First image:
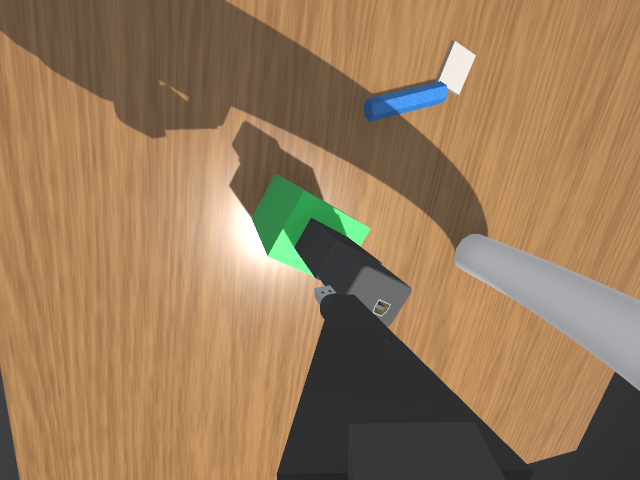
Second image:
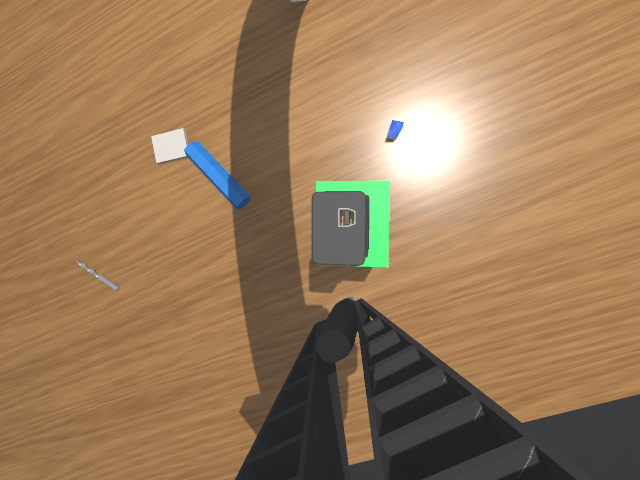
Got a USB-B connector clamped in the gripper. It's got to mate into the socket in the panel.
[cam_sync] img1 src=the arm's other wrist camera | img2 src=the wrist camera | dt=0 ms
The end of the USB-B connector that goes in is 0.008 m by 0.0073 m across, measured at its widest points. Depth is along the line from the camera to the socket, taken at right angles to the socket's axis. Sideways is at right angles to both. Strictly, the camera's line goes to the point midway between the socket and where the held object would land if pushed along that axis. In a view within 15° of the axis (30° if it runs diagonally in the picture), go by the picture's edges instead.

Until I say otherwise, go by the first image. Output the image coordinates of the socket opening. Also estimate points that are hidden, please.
x=381, y=308
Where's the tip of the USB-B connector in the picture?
x=322, y=293
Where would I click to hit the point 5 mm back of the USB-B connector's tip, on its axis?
x=325, y=298
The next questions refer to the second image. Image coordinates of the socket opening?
x=346, y=217
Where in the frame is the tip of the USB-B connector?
x=349, y=305
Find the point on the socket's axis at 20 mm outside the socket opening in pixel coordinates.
x=342, y=217
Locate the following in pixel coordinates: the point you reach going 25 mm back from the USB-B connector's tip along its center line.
x=343, y=320
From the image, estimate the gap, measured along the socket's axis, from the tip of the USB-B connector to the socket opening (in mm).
8
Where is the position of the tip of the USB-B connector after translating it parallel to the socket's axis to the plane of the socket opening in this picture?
x=350, y=300
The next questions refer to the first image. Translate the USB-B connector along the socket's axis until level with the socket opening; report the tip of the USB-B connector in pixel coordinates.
x=317, y=285
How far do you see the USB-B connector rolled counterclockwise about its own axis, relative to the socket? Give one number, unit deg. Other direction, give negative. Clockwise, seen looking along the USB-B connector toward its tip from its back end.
+33
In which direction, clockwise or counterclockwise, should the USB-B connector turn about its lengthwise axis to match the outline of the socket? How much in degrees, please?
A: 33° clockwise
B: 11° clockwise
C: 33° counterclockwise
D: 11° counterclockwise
A
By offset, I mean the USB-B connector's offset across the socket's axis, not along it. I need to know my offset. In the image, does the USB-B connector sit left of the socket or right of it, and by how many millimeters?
Left of it, 19 mm
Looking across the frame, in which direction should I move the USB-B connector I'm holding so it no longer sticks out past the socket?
To the right.
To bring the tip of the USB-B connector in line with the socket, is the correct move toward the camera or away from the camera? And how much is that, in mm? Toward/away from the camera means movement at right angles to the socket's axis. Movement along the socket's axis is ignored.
39 mm away
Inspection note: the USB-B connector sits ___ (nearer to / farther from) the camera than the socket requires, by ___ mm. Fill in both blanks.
Nearer to, 39 mm
